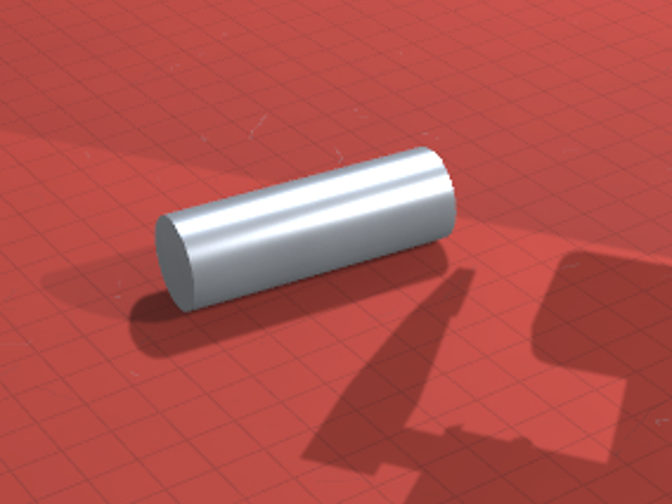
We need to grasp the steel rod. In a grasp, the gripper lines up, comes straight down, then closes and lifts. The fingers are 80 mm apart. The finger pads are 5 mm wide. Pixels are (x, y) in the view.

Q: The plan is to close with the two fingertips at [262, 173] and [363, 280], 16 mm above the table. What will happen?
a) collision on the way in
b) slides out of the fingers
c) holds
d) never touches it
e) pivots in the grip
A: c
